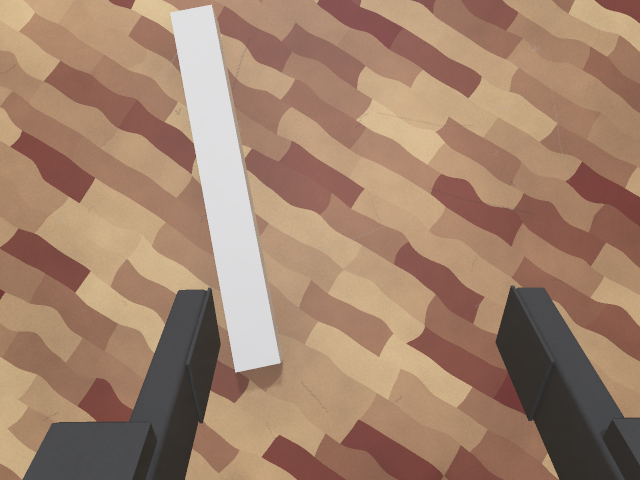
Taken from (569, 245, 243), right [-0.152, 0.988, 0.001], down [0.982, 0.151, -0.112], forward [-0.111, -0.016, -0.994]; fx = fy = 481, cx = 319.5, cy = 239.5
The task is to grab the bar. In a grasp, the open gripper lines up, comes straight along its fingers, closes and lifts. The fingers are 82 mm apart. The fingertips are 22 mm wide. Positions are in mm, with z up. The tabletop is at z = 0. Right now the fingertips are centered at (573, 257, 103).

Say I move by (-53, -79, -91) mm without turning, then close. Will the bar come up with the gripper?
Yes.

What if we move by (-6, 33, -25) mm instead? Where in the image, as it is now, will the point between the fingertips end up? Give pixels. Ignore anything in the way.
(451, 310)

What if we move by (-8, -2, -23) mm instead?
(350, 289)

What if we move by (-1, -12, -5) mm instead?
(319, 306)

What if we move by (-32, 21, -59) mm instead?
(409, 239)
